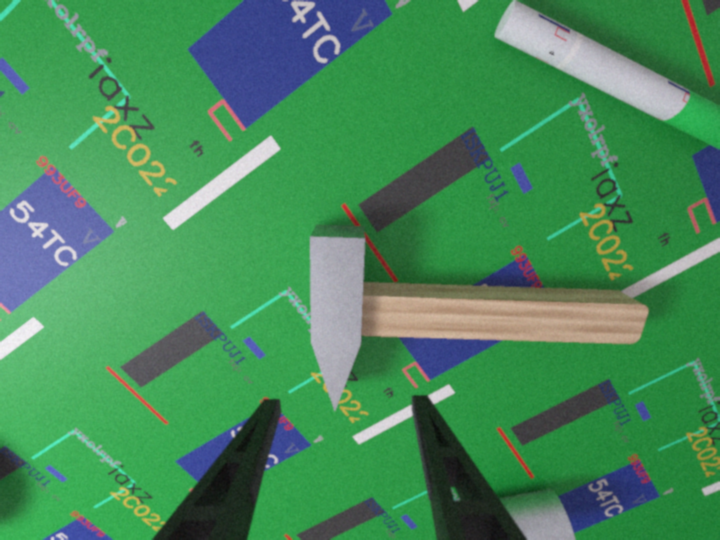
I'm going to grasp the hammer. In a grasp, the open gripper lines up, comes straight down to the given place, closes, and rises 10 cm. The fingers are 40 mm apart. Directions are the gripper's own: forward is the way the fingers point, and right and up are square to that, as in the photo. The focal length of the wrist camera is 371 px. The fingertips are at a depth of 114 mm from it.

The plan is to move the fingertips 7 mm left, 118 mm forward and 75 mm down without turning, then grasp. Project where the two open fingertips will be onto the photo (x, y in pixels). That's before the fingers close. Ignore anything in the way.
(316, 378) and (375, 377)

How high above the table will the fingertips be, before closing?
7 mm

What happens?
It swings in the fingers, since they grip too far from its center of mass.

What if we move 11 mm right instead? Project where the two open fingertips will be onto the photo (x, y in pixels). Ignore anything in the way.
(317, 404) and (447, 400)

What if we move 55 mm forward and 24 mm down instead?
(309, 366) and (394, 364)

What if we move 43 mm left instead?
(143, 408) and (272, 405)

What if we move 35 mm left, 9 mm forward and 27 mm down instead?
(194, 452) and (306, 449)

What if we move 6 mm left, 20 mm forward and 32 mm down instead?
(284, 438) and (387, 435)

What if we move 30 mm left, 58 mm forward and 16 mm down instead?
(244, 350) and (329, 347)

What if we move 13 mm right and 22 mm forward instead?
(327, 363) and (437, 360)

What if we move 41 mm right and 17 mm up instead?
(417, 353) and (555, 350)
